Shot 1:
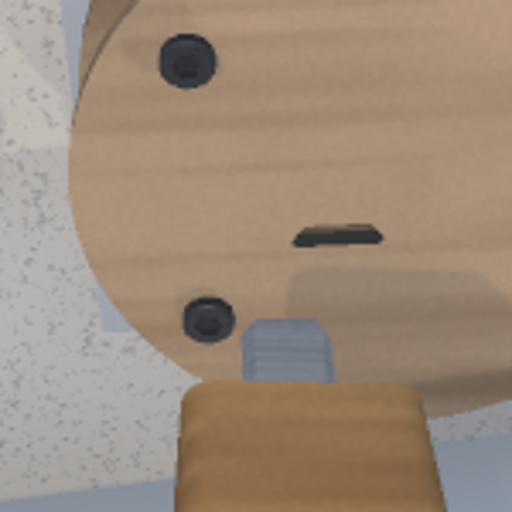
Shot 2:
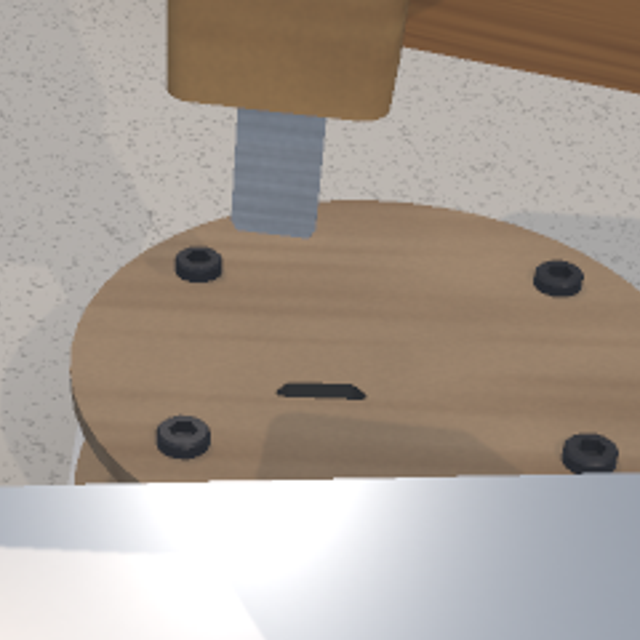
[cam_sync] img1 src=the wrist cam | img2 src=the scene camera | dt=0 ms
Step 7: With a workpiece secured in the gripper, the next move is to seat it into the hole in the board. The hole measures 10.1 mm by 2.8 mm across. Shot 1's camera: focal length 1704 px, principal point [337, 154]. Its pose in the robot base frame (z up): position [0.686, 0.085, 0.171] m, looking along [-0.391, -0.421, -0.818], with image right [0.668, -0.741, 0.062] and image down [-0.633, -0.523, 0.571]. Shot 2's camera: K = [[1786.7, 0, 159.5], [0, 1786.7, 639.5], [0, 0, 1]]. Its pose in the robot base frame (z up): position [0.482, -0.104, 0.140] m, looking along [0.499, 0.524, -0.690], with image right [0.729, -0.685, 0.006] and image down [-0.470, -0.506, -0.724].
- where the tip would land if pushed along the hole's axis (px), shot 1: [279, 216]
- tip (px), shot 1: [286, 324]
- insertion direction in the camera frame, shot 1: [-0.06, -0.57, 0.82]
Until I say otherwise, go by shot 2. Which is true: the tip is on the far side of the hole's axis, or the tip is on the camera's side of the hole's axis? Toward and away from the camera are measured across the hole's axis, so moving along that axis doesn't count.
far side
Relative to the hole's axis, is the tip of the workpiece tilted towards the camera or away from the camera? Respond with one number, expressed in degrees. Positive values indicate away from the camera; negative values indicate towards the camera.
0
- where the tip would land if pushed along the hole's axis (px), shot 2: [265, 372]
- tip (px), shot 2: [273, 230]
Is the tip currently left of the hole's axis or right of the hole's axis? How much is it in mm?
left, 6.3 mm
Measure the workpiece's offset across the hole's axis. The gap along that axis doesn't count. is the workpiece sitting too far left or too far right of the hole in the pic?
too far left
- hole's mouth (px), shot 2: [321, 390]
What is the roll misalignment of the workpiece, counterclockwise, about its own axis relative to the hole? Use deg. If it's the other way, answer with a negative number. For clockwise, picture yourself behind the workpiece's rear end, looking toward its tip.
-7
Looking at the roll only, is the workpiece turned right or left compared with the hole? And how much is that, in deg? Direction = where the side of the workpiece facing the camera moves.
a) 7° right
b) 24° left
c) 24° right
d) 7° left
d
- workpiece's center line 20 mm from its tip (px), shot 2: [287, 50]
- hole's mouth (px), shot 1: [337, 235]
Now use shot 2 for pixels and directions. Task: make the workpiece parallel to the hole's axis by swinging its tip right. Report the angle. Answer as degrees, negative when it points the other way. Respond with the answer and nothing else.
1
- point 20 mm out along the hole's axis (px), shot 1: [350, 357]
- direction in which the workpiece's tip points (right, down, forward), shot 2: [-0.02, 0.72, 0.69]
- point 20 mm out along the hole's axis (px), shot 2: [334, 232]
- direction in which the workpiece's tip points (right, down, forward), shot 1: [-0.08, -0.57, 0.82]
